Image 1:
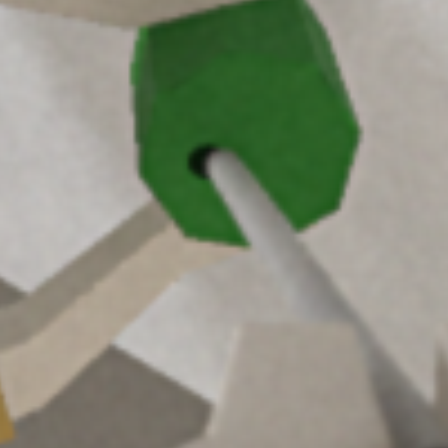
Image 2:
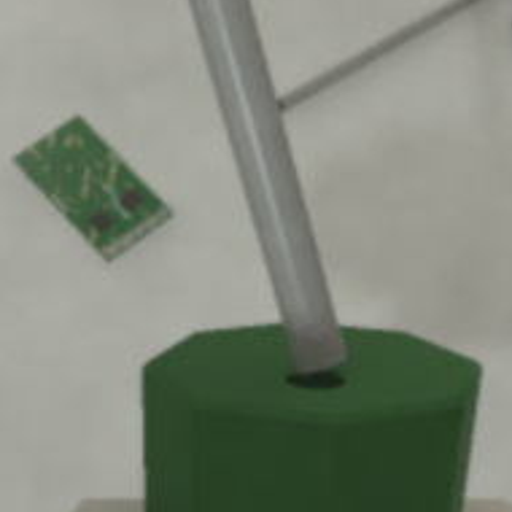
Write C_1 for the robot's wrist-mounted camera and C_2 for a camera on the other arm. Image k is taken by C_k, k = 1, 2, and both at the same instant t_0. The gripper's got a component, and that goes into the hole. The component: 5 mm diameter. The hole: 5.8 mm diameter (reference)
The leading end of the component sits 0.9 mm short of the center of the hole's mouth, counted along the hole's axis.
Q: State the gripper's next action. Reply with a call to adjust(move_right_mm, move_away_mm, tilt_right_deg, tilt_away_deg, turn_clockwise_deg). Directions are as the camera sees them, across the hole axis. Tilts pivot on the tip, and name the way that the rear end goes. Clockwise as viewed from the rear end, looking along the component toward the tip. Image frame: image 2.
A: adjust(-0.5, -2.6, 19, -2, 0)
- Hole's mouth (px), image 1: (206, 161)
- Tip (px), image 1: (223, 166)
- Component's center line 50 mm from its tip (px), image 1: (260, 220)
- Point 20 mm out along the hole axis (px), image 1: (216, 224)
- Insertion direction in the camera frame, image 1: [-0.10, -0.57, 0.81]
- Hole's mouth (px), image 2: (315, 380)
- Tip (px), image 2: (321, 363)
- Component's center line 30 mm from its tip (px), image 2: (228, 35)
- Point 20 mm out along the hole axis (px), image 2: (329, 155)
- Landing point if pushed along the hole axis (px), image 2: (321, 372)
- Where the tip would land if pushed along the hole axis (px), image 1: (223, 163)
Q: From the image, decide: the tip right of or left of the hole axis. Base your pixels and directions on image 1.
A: Right
